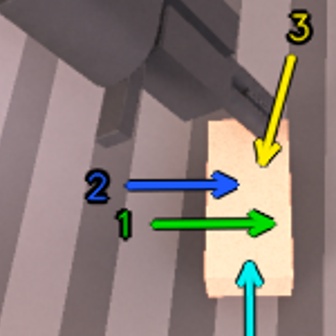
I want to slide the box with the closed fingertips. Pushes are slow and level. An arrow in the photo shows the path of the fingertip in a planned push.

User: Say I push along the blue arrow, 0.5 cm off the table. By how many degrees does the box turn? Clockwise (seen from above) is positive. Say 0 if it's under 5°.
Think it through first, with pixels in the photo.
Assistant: The push goes from [129, 185] to [233, 184].
In the photo, it goes mostly right.
The center of mass is at [248, 206]. Projected to the push's height, it's at [249, 211].
The push's line passes above the center of mass.
Pushing right, above the center of mass, turns it clockwise.
Answer: 16
